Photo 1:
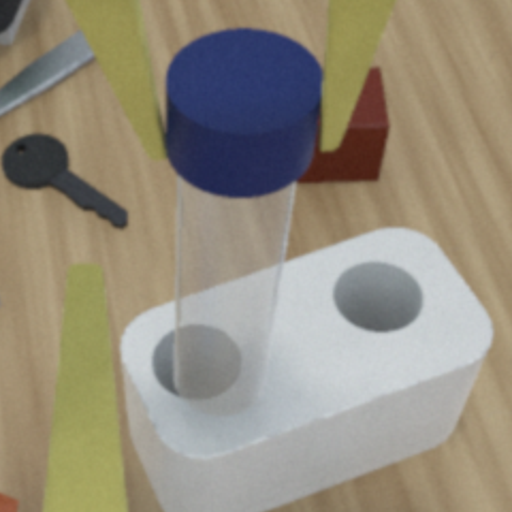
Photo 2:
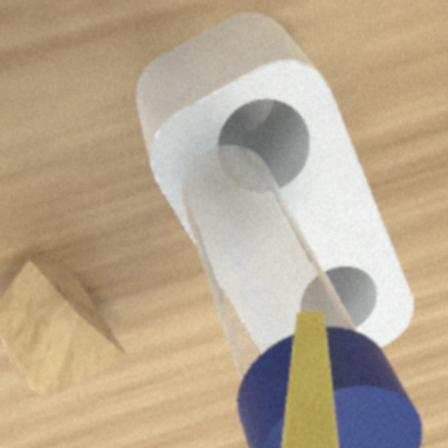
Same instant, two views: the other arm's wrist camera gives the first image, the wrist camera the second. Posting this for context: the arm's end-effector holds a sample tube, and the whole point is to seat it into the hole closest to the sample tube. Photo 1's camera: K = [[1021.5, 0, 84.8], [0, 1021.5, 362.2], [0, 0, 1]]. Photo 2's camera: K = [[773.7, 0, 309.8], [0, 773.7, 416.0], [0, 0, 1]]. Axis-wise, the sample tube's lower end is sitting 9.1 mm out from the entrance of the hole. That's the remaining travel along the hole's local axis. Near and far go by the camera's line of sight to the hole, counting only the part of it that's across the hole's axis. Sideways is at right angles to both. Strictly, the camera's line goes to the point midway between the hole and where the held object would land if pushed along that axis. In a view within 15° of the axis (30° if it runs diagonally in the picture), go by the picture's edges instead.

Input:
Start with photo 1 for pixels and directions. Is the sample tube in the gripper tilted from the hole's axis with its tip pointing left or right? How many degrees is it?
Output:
Left, 2 degrees

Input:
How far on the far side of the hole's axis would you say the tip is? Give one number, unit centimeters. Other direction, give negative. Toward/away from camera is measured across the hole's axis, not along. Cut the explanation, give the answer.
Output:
-1.11

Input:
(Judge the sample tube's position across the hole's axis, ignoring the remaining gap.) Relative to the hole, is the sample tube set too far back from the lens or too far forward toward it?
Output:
Too far forward toward the lens, 11.1 mm.

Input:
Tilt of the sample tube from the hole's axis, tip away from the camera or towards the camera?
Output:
Towards

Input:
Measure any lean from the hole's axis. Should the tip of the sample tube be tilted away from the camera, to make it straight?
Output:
Yes

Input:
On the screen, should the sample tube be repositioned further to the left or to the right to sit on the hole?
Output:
It should be repositioned further to the left.

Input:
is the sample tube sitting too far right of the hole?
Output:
yes
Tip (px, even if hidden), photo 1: [219, 379]
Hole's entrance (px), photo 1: [196, 361]
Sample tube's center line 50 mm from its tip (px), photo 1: [230, 243]
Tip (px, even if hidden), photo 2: [226, 188]
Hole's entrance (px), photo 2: [264, 147]
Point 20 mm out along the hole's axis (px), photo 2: [282, 180]
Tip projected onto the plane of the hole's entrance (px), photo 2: [220, 173]
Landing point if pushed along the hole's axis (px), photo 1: [218, 398]
